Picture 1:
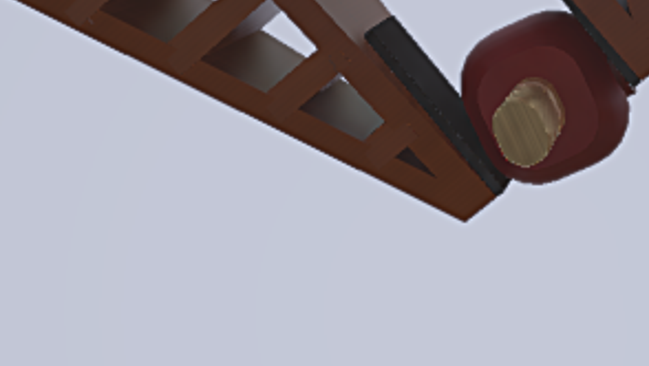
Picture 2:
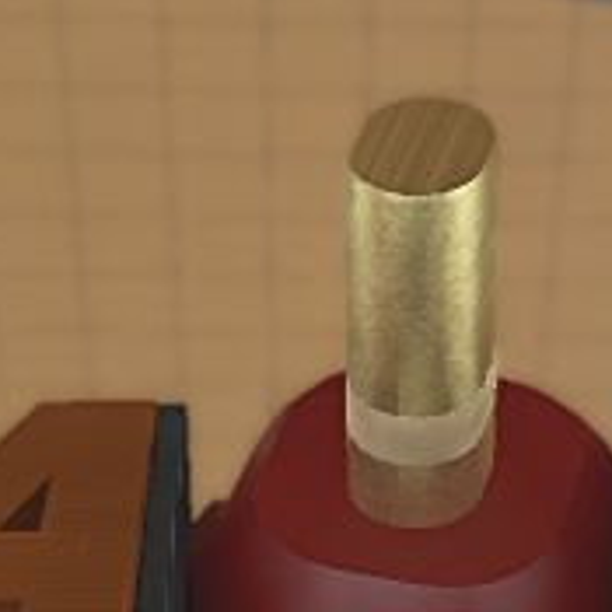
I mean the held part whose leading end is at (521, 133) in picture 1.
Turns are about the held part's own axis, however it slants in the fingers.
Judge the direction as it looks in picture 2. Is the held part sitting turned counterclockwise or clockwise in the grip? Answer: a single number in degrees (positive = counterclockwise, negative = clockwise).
-15.0
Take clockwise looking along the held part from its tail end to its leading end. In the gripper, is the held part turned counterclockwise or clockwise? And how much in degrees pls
counterclockwise, 15.0 deg
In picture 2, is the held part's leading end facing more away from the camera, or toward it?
toward
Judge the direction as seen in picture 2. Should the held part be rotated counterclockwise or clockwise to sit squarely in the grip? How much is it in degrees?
counterclockwise, 15.0 deg
